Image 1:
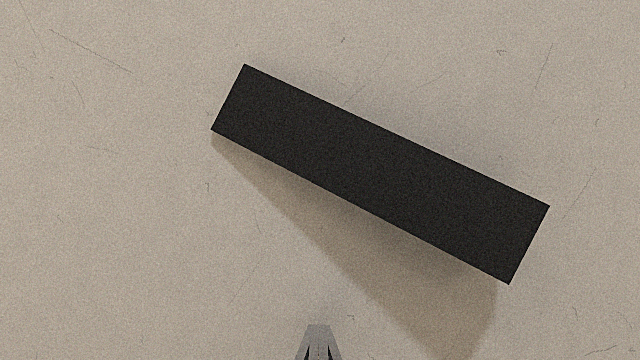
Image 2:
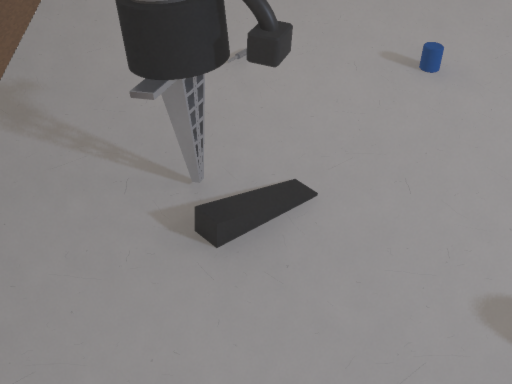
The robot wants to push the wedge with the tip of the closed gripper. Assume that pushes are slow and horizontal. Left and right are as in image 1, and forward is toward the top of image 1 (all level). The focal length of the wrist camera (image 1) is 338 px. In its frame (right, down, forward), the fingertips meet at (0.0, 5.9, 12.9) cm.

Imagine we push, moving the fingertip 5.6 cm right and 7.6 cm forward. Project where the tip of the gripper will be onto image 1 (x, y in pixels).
(468, 135)

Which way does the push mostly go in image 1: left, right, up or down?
up

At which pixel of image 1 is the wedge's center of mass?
(399, 183)

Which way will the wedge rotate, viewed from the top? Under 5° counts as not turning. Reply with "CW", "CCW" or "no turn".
CCW
